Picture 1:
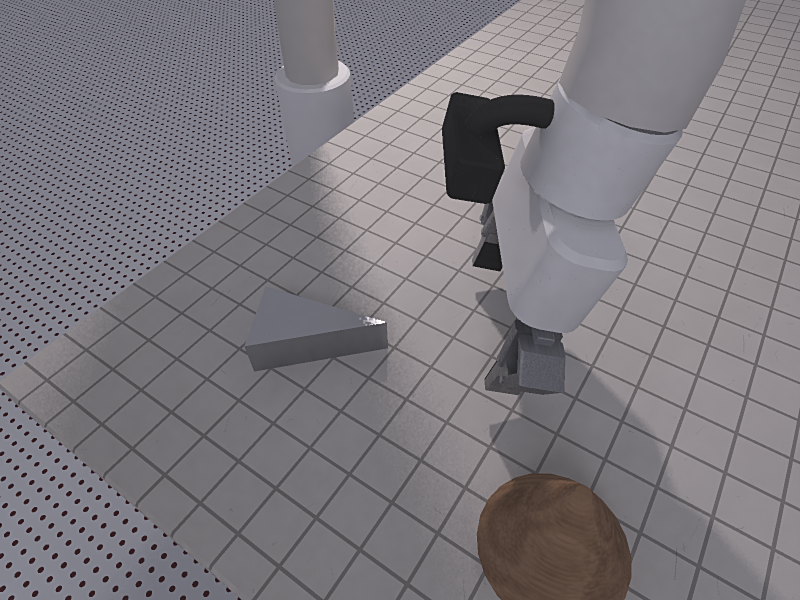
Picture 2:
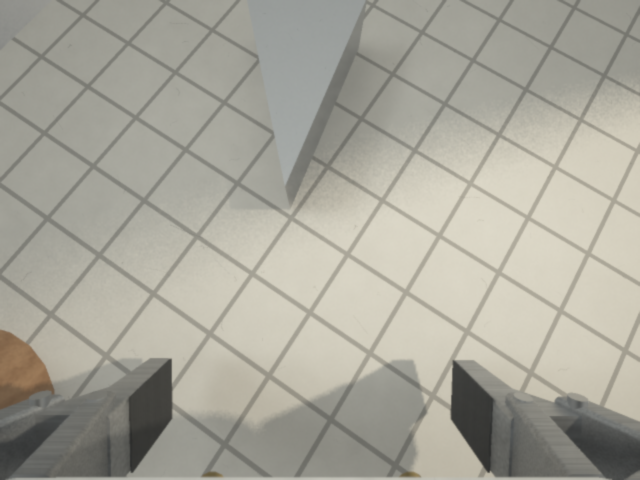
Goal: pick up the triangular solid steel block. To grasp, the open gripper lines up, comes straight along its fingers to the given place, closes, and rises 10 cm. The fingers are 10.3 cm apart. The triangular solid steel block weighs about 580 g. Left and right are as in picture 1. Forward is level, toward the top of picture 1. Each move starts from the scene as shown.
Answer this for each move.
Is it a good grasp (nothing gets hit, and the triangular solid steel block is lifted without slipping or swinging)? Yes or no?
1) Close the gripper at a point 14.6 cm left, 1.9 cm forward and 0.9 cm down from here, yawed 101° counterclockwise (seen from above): No
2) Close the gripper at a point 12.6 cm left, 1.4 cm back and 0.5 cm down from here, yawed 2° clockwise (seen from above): Yes
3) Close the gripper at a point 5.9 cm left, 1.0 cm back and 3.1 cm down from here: No
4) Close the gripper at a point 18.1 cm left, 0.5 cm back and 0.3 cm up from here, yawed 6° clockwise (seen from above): No
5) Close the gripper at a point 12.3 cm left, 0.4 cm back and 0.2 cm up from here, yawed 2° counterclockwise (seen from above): Yes
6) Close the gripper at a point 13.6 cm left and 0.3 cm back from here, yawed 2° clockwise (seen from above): Yes
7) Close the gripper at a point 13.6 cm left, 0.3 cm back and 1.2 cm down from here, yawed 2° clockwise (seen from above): Yes
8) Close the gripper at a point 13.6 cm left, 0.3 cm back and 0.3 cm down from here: Yes
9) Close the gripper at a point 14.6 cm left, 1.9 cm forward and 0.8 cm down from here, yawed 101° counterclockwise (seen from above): No
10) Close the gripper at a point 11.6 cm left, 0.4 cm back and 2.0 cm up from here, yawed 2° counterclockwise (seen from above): No
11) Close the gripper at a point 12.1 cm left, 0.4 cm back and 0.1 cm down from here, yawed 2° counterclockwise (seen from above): Yes
